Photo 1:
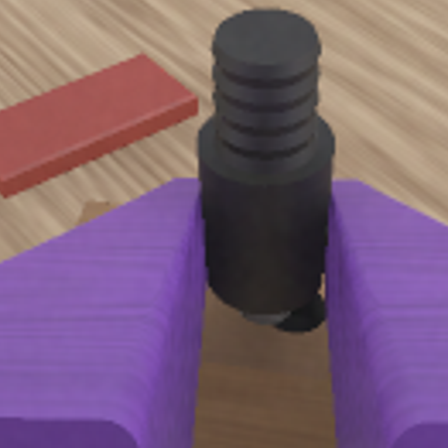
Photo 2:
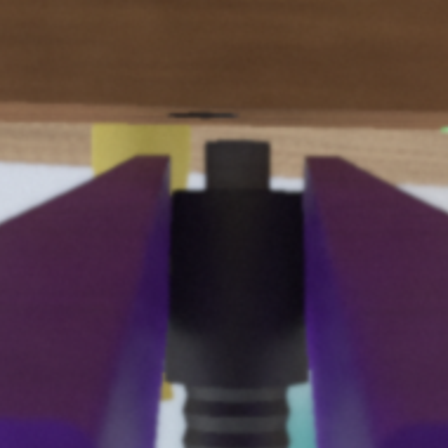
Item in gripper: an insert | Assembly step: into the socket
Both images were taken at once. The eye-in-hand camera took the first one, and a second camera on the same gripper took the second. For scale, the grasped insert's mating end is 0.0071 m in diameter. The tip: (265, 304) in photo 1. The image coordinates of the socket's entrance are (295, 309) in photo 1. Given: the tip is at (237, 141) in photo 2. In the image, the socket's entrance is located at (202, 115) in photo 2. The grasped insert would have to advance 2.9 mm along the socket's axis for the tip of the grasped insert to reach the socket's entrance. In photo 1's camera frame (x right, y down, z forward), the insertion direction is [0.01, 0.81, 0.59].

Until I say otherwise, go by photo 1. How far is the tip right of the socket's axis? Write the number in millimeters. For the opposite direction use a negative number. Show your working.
Tip at (265, 304), socket at (295, 309)
Gap along the axis ≈ 2.9 mm
Pushed straight in, it lands at (265, 321)
Its miss has a component of 30.3 px left
Scale that way ≈ 8.2 px/mm
Offset = 30.3 / 8.2 = 3.7 mm
=> -3.7
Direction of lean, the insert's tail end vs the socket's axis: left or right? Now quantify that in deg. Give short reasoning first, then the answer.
Tip at (265, 304)
30 mm back along its center line: (265, 102)
If it were straight, that would be at (265, 102)
The difference has a component of 0.0 px right
At about 9.39 px/mm, that's 0.0 / 9.39 = 0.0 mm
Its tail end leans asin(0.0 / 30) = 0° that way
=> 0°
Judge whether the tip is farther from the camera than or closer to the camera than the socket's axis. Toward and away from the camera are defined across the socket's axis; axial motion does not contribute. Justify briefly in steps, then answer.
Photo 1: tip at (265, 304), socket at (295, 309)
Photo 2: tip at (237, 141), socket at (202, 115)
Let g be the gap along the axis, d the offset away from photo 1's camera, and s the offset to the right in photo 1
s ≈ -3.7 mm
In photo 1 it looks 0.5 mm out along the axis: 0.7 g + 0.71 d + 0.01 s = 0.5
In photo 2 it looks 2.7 mm out along the axis: 1.0 g + 0.08 d = 2.7
Solving: g = 2.9 mm, d = -2.1 mm
=> Closer
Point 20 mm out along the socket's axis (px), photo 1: (298, 183)
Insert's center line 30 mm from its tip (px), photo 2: (236, 431)
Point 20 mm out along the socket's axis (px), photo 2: (201, 303)
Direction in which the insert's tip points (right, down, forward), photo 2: [0.01, -0.99, 0.11]
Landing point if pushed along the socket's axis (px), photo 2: (237, 114)
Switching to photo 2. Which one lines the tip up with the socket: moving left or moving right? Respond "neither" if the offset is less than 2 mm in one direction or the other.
Left
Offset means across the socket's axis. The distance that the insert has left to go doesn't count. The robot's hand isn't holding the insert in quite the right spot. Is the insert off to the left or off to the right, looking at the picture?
It's off to the right.
